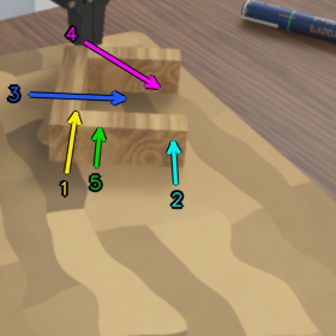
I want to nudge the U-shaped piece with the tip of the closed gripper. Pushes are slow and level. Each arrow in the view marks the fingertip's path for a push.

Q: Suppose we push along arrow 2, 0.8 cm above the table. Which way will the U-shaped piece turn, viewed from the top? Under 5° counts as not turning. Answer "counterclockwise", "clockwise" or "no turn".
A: counterclockwise
